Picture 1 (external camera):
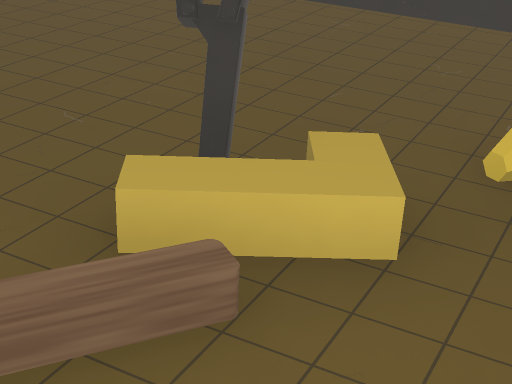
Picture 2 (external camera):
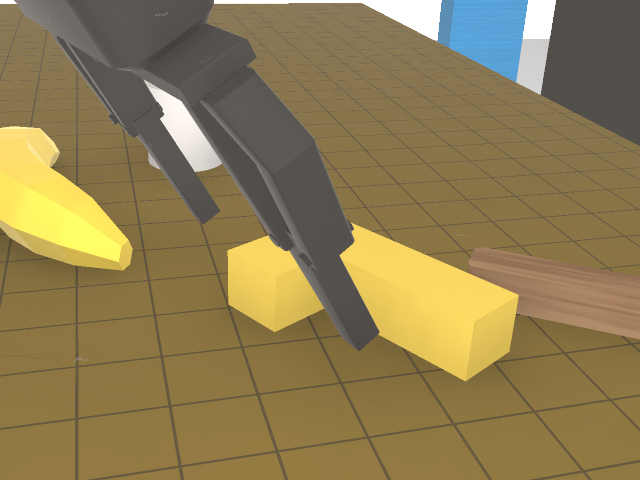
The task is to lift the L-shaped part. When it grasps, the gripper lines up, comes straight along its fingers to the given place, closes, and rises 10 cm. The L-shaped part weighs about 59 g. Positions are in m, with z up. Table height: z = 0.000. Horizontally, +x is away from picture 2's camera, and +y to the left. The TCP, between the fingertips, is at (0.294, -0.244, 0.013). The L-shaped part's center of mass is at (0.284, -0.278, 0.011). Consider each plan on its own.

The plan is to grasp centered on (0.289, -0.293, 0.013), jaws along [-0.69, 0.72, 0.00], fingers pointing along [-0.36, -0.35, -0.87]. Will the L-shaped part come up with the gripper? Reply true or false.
true

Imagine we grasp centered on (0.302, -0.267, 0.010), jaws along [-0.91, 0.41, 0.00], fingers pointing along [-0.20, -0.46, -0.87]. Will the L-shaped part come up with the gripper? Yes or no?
Yes

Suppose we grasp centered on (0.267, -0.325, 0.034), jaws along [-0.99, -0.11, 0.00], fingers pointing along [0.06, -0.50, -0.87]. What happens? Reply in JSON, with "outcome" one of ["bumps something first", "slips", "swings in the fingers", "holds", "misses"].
{"outcome": "misses"}

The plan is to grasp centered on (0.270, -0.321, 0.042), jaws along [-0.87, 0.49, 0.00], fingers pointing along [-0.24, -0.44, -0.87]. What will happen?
The fingers miss it, and close on air.

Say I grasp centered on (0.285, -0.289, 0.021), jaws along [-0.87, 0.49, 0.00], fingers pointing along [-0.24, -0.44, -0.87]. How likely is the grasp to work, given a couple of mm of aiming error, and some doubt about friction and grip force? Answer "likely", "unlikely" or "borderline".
borderline

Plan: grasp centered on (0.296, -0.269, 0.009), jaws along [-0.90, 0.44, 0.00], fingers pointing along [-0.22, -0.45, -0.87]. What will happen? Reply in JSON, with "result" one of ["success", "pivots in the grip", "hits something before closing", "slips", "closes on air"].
{"result": "success"}
